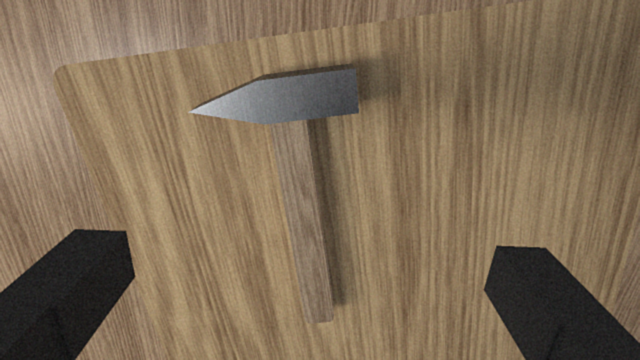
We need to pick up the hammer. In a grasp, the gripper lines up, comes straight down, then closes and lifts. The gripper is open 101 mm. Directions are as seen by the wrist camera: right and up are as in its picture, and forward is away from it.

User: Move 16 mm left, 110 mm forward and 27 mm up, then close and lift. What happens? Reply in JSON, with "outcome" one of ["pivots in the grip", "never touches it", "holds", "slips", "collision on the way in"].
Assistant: {"outcome": "holds"}

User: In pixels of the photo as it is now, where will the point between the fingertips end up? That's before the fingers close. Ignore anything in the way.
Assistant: [288, 173]
